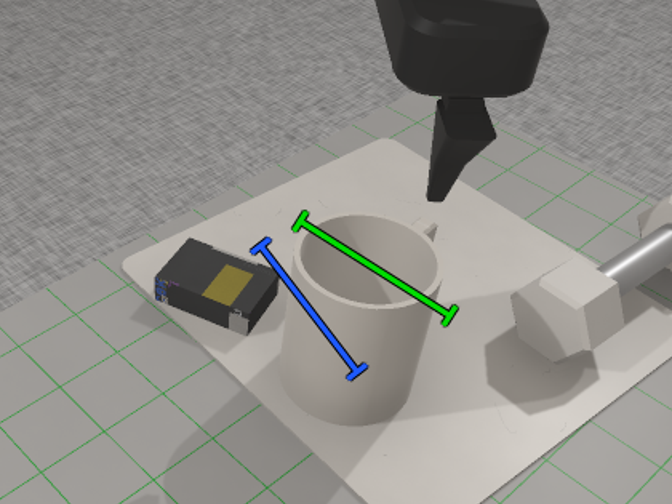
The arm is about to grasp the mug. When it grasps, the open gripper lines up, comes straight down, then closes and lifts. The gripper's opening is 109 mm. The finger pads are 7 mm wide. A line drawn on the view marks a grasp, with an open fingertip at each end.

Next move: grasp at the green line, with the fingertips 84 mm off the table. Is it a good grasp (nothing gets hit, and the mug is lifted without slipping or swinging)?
Yes
